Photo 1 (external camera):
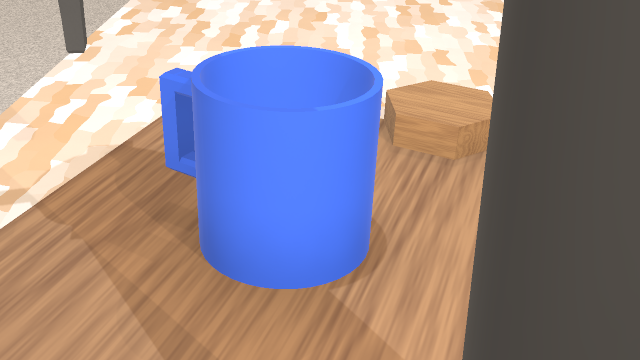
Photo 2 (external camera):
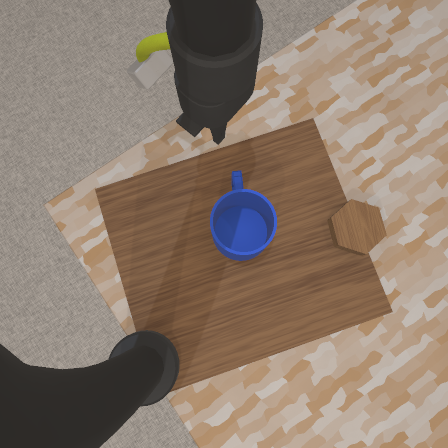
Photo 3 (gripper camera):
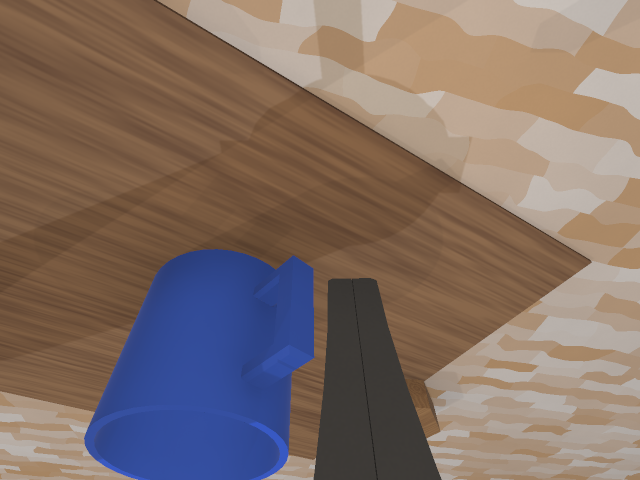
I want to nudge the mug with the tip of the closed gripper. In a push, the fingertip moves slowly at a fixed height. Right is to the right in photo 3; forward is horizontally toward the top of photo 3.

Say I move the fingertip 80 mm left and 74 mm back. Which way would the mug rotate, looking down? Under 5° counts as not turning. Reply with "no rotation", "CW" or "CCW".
CCW

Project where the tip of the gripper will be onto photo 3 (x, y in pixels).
[137, 420]

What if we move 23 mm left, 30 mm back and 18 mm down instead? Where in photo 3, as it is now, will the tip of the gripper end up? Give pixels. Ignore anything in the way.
[278, 309]

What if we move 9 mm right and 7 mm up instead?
[388, 305]
